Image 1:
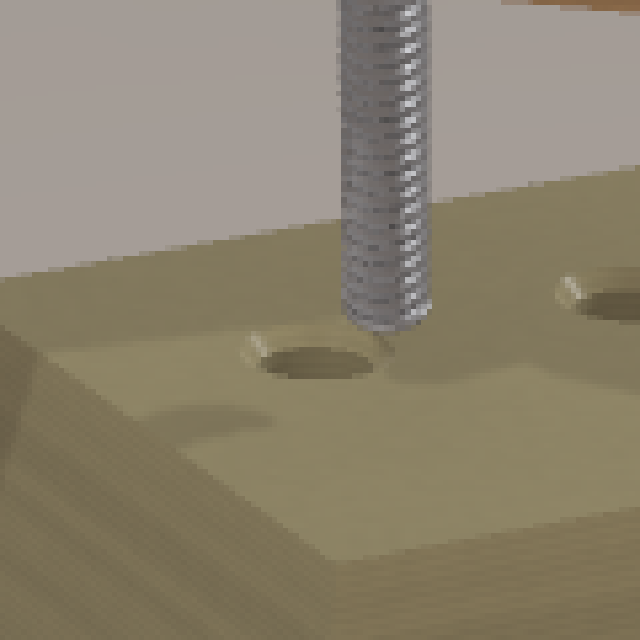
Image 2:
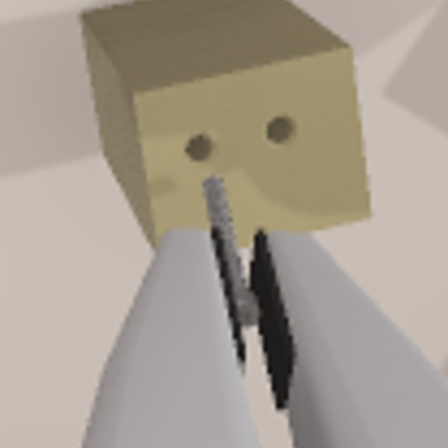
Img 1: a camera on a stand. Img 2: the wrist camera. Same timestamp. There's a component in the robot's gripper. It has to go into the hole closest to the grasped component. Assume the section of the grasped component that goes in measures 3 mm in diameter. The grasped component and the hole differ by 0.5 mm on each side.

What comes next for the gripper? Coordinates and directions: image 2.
Swing the component's rear end 8° right and 16° up in the image, pivoting on its tip. Shift the component 1.1 mm left and 3.7 mm up in the image. Then push it straight in.
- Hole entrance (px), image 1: [316, 350]
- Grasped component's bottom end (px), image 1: [386, 307]
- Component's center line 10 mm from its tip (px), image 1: [384, 67]
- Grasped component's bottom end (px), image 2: [212, 182]
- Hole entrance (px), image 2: [200, 150]
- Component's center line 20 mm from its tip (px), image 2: [235, 288]
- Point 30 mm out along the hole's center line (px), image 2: [272, 249]
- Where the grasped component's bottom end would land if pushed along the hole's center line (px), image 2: [207, 174]
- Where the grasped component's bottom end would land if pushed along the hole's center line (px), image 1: [383, 387]
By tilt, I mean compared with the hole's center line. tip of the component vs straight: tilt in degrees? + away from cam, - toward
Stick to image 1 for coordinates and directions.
+18°
